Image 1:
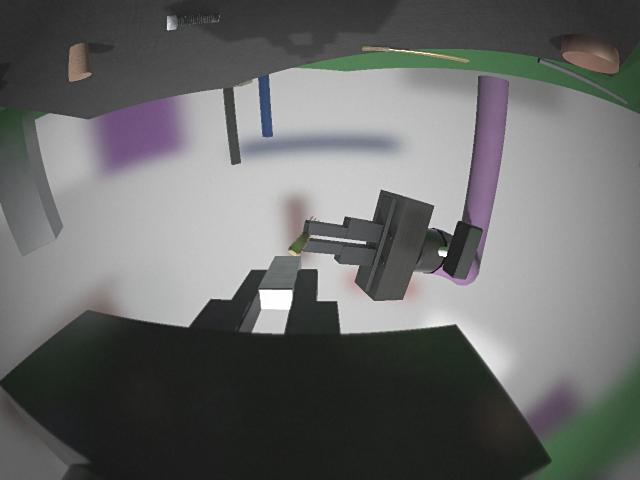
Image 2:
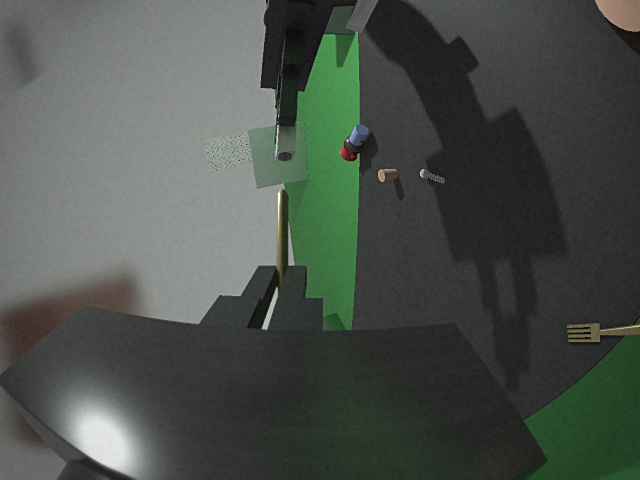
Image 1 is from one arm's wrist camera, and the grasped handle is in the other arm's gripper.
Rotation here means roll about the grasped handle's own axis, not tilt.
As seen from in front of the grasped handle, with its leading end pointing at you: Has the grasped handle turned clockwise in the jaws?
Yes
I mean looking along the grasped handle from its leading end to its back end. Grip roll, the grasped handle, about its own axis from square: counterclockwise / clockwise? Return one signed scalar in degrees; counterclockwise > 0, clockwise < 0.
-19
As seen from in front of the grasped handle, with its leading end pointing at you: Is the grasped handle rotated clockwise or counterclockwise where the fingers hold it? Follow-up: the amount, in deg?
Clockwise, 19 deg
